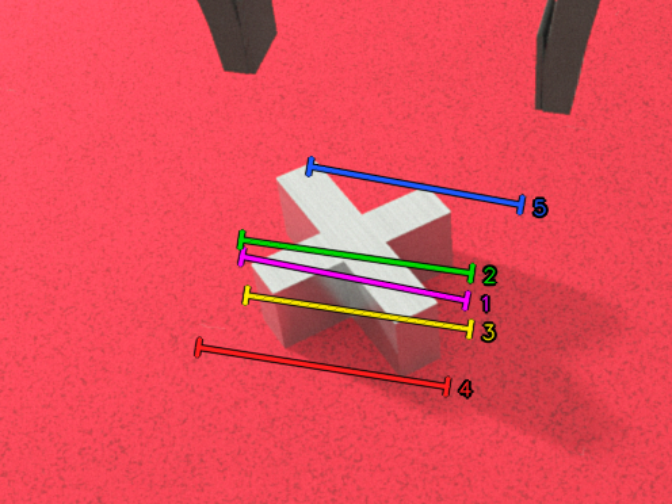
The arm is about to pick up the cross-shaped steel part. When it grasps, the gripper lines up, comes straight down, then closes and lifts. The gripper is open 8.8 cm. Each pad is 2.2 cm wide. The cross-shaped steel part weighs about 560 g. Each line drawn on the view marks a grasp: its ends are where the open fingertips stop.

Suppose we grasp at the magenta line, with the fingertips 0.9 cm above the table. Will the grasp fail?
No
